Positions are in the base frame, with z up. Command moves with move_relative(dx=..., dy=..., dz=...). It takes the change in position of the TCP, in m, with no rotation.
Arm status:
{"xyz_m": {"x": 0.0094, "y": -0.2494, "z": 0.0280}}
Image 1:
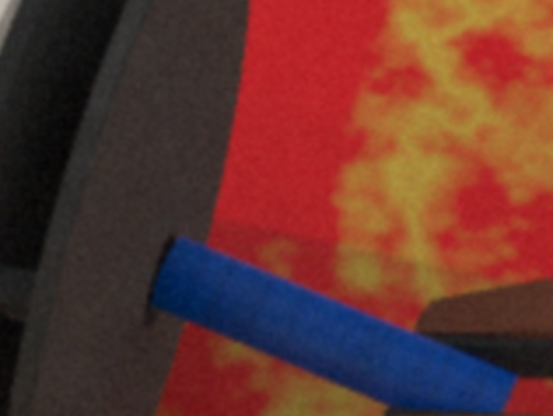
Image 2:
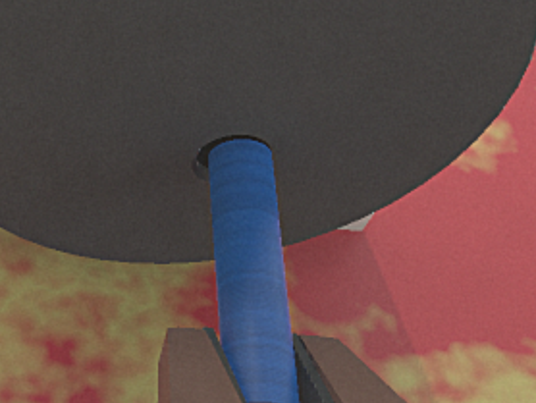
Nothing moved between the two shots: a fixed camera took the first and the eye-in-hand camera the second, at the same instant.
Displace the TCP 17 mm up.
move_relative(dx=0.0000, dy=0.0000, dz=0.0170)
